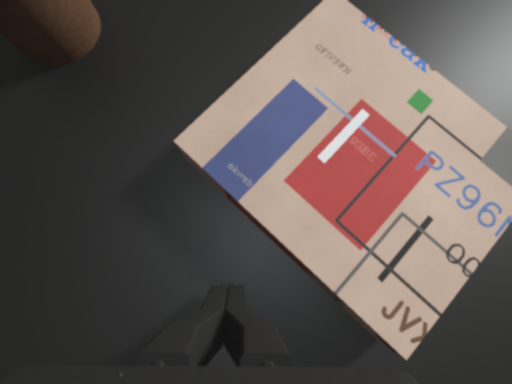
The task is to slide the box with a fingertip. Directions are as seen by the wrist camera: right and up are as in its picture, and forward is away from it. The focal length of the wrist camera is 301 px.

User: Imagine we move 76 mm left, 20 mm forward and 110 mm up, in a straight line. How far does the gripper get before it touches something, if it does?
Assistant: All the way

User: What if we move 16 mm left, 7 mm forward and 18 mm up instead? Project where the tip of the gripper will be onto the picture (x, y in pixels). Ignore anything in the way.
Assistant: (200, 265)

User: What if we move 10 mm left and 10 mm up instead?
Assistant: (209, 281)

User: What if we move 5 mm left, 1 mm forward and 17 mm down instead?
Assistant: (219, 329)
